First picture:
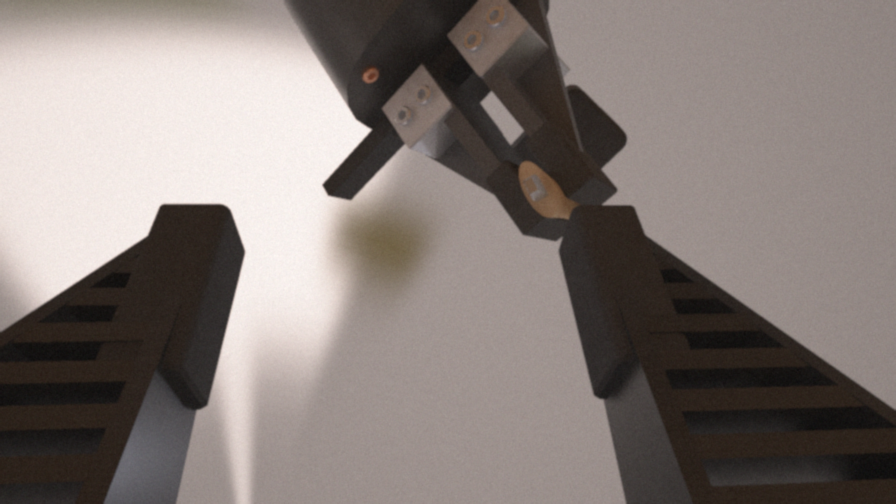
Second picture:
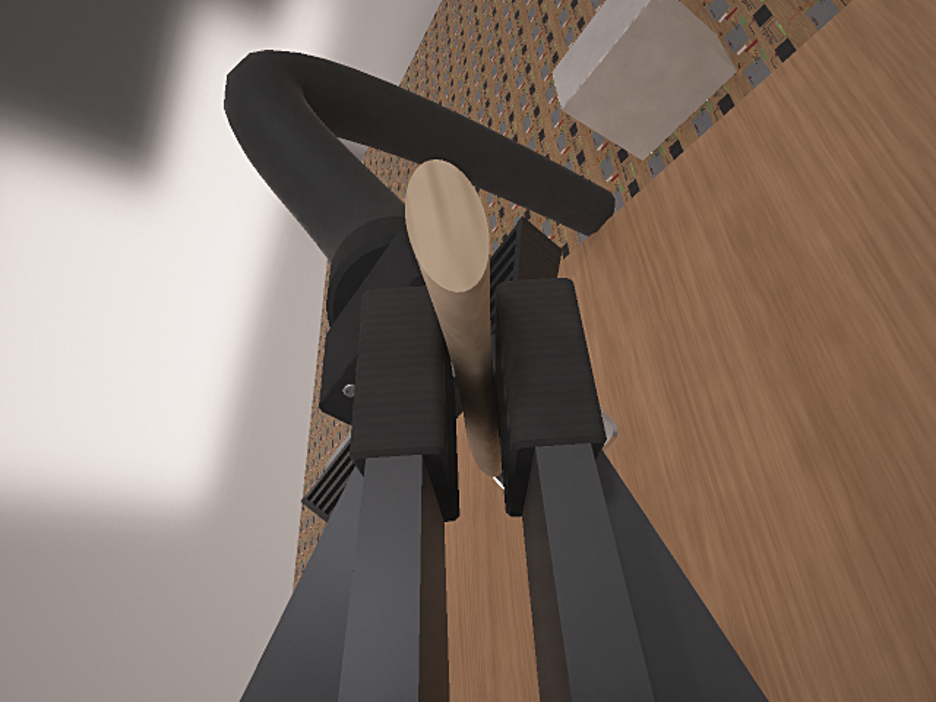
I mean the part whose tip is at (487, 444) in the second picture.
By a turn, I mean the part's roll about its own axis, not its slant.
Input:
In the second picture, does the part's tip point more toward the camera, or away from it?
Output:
Away
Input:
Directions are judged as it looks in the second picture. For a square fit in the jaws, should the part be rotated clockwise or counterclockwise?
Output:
Clockwise
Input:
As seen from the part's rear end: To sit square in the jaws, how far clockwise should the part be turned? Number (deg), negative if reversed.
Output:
8.6
